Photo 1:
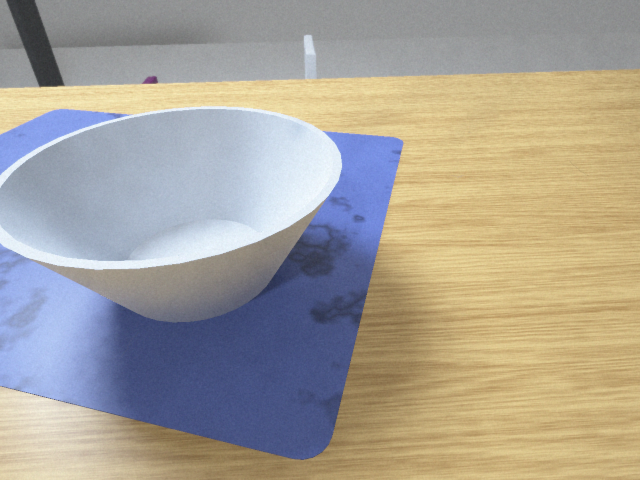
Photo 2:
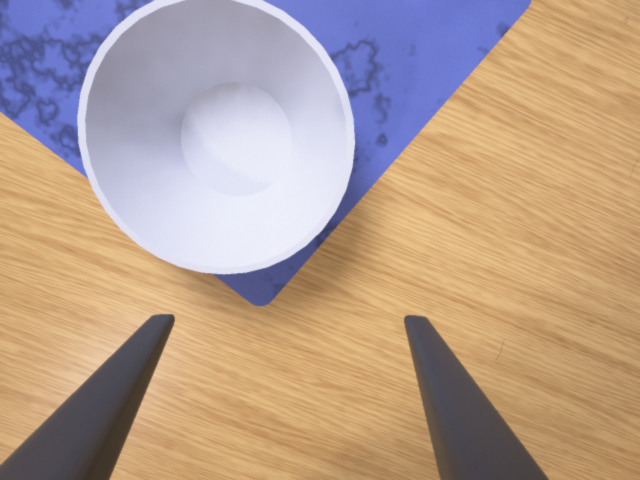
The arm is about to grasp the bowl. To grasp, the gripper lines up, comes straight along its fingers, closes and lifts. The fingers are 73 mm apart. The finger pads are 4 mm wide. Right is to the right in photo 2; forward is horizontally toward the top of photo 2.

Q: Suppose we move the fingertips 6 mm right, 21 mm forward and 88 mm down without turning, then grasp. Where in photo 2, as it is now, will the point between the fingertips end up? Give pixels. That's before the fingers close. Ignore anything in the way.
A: (313, 206)

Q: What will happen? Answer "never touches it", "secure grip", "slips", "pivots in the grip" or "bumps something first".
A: pivots in the grip
